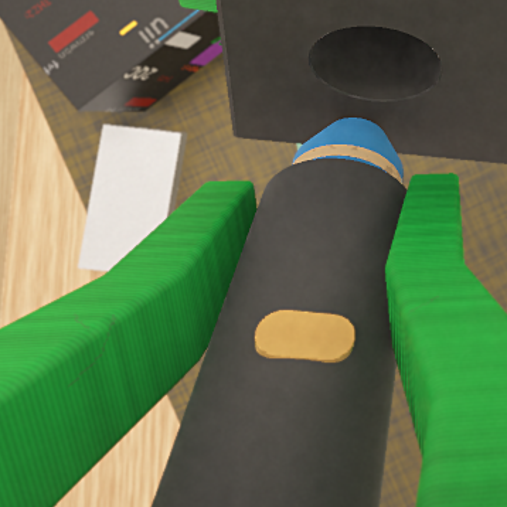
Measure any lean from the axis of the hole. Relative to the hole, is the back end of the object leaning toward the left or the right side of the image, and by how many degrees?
Toward the left side, 4 degrees
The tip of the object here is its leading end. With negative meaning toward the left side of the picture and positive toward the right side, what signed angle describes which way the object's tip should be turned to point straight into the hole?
-4°
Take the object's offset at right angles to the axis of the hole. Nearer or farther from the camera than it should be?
farther
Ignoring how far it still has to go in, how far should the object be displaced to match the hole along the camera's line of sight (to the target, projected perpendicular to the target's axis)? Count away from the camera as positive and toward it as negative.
-15.6 mm
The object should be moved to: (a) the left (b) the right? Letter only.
b
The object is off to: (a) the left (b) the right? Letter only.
a
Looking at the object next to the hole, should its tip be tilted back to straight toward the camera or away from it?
Its tip should be tilted back toward the camera.
